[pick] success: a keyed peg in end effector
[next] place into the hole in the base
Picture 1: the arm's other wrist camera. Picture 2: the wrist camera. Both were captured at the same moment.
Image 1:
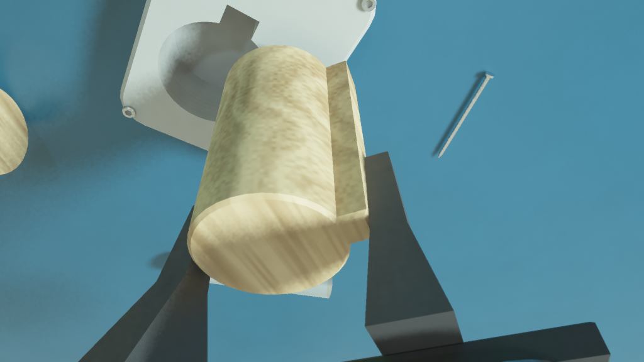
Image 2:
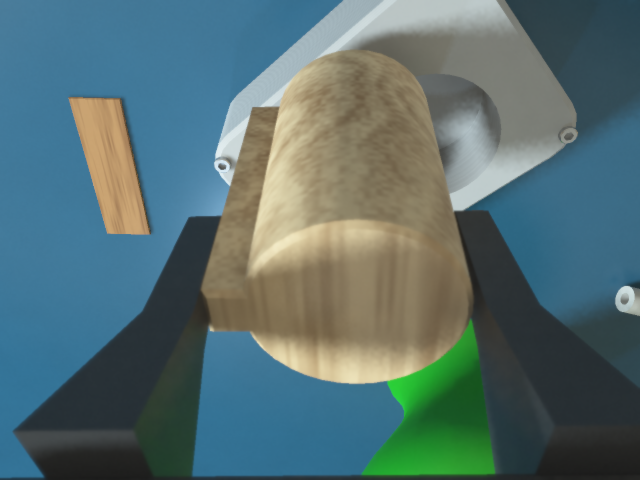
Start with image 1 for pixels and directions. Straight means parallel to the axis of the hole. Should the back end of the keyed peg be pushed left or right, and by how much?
Left, 2°
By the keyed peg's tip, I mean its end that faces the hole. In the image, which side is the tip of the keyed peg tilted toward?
Left
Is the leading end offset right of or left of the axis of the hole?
Right
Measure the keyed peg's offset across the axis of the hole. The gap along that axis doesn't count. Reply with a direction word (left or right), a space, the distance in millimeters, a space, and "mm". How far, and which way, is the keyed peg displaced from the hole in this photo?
right 24.8 mm
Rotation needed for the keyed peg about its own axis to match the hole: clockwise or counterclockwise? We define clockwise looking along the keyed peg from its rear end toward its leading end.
Counterclockwise
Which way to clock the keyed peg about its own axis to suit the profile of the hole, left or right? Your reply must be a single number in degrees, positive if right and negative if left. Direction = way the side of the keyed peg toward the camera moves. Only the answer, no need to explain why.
-40
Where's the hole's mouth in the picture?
(215, 76)
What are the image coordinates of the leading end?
(280, 95)
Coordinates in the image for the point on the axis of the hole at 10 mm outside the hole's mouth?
(210, 90)
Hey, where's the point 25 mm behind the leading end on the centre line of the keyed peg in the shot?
(277, 137)
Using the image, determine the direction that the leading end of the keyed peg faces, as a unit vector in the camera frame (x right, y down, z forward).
[-0.03, -0.70, 0.71]
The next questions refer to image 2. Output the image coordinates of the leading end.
(353, 121)
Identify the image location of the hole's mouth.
(428, 141)
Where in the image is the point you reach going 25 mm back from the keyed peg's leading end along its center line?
(353, 171)
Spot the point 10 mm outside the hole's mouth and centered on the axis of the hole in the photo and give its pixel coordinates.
(433, 159)
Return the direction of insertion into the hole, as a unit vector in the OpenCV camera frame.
[0.02, -0.64, 0.76]
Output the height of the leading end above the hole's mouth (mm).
8.5
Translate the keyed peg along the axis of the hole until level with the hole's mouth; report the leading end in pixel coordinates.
(352, 106)
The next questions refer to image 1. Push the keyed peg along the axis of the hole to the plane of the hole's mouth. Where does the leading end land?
(282, 83)
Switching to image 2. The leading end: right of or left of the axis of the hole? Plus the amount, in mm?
19.8 mm left
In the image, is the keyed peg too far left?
Yes
